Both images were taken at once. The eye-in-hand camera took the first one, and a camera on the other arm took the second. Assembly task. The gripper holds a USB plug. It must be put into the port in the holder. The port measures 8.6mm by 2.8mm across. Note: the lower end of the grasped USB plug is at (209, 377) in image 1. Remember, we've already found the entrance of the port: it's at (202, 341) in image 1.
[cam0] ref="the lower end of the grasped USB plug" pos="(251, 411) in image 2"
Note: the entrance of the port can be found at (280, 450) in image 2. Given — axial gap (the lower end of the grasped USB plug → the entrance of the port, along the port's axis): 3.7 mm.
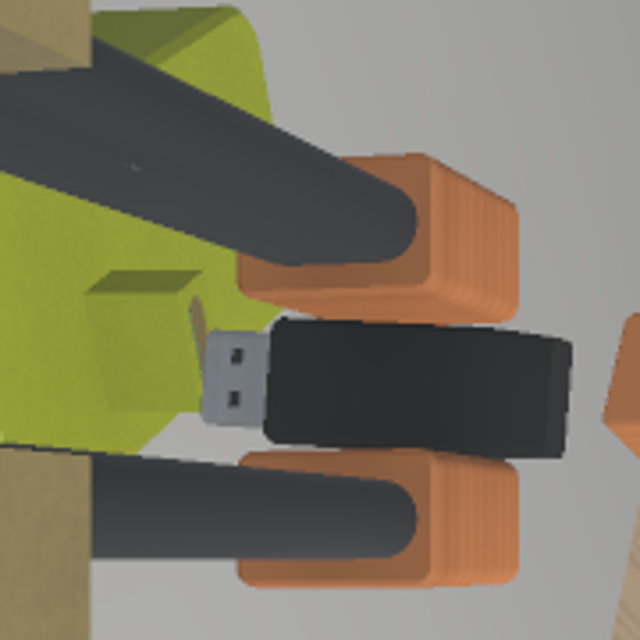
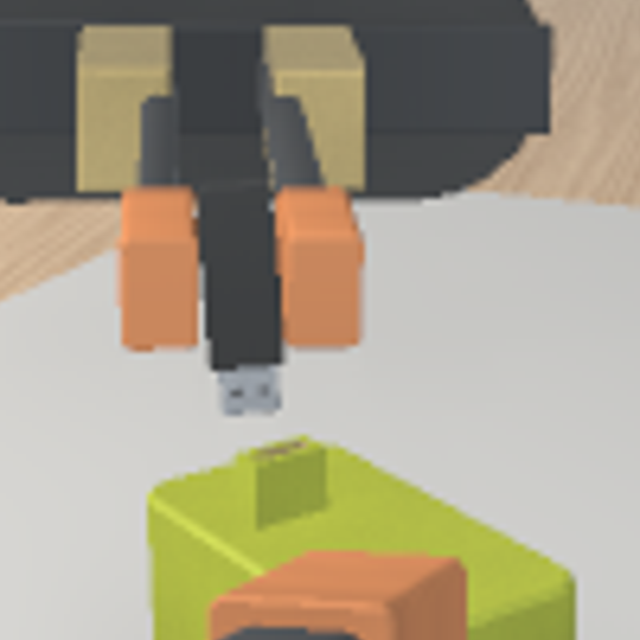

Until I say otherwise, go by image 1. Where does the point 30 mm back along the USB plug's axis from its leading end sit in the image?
(531, 396)
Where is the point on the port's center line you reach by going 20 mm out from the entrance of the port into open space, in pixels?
(409, 343)
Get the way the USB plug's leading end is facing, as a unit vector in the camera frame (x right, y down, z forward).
[-0.93, -0.08, 0.37]
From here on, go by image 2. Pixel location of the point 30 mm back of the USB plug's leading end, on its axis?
(234, 202)
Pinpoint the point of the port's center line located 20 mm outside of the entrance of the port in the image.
(275, 311)
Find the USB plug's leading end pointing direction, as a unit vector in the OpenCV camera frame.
[0.06, 0.98, 0.21]
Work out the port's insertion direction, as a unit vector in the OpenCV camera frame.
[0.01, 0.97, 0.25]
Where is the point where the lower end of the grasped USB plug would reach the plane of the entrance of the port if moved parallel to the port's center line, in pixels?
(252, 436)
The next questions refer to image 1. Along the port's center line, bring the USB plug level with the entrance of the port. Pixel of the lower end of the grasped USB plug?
(170, 376)
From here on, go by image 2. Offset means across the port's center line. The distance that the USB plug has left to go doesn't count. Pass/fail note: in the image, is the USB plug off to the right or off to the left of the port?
Off to the left
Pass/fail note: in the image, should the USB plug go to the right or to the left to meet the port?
To the right
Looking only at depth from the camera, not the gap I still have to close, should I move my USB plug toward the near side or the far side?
Toward the near side.
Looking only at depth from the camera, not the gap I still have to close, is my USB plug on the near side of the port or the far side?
It's on the far side.
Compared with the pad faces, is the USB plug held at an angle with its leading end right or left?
Right
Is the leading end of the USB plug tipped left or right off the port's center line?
Right
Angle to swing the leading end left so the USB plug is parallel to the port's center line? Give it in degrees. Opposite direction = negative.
+3
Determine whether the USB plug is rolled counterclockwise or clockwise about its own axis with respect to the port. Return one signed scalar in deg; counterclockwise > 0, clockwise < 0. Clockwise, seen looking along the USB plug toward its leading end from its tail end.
-28
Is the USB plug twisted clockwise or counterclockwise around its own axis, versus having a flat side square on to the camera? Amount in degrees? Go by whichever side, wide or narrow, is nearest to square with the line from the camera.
Can't tell exactly from this view: somewhere between 20 degrees clockwise and 30 degrees counterclockwise. I'd look again from closer, or from another side.
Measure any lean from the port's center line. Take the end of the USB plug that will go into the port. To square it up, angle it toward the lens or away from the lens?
Away from the lens
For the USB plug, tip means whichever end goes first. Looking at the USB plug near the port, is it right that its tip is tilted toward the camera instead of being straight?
Yes
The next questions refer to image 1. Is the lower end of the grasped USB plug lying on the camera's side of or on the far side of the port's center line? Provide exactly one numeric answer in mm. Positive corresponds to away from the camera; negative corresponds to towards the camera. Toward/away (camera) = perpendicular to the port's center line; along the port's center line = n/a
-6.1
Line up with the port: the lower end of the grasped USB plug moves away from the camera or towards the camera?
Away
